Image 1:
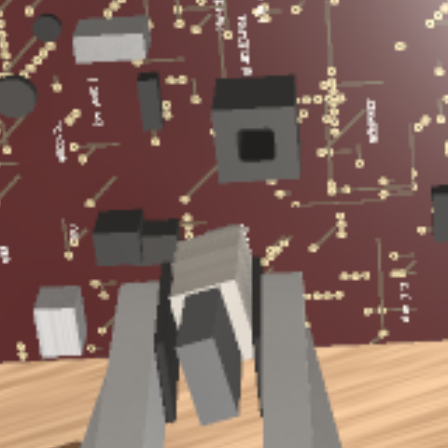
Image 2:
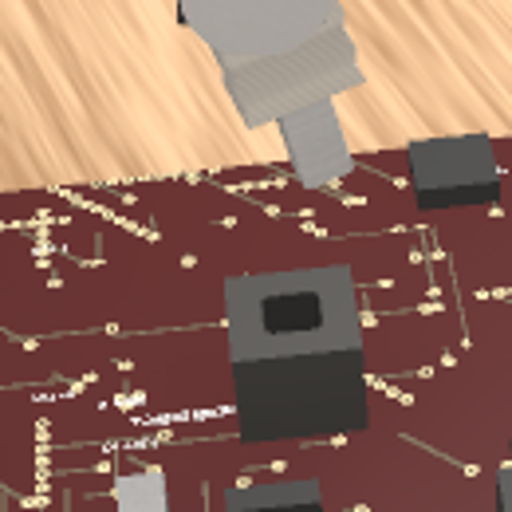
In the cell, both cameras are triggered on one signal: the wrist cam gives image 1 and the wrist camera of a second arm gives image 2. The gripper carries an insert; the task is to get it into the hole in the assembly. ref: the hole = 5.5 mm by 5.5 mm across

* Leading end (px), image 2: (323, 167)
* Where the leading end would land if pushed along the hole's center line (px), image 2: (337, 334)
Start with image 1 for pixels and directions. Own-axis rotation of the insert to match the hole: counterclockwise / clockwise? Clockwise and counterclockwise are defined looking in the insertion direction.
Clockwise
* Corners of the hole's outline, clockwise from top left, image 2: (261, 297), (317, 291), (322, 327), (265, 334)
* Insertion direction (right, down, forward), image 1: [0.00, -0.39, 0.92]
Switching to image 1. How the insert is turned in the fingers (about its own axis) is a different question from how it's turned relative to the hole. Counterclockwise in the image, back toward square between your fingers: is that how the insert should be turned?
No
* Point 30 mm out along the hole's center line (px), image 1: (247, 259)
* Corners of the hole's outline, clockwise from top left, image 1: (236, 130), (272, 128), (275, 160), (239, 162)
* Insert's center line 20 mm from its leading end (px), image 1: (216, 304)
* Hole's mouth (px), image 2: (291, 312)
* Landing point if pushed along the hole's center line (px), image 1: (232, 169)
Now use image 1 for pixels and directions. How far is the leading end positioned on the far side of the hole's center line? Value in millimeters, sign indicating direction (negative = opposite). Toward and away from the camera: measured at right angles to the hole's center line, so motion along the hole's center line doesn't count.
5
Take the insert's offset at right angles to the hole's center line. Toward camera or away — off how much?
5 mm away from the camera.
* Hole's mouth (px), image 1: (256, 145)
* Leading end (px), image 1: (224, 243)
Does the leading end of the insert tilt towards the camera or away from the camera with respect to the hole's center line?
Away
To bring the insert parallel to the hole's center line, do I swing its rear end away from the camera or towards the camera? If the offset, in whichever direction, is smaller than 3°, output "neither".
Away
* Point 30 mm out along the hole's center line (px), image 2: (266, 55)
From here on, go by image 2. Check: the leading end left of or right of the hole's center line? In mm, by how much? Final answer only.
4 mm right
